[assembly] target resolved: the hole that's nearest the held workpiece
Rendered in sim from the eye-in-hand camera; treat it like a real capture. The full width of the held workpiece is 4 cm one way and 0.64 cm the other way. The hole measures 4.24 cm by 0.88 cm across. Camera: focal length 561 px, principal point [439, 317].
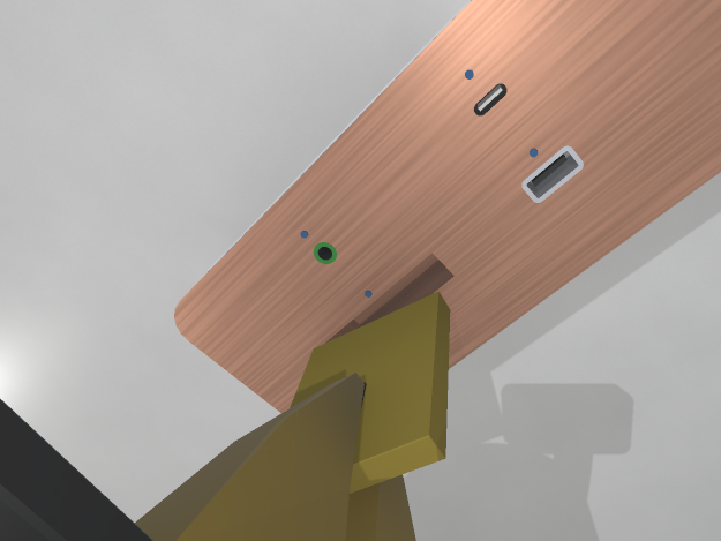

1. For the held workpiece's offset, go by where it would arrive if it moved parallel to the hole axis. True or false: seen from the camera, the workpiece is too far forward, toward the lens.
False

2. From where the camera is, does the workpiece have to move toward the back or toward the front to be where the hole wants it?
front

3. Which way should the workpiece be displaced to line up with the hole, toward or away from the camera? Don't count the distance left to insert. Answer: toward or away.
toward

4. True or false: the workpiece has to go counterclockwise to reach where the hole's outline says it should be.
True.
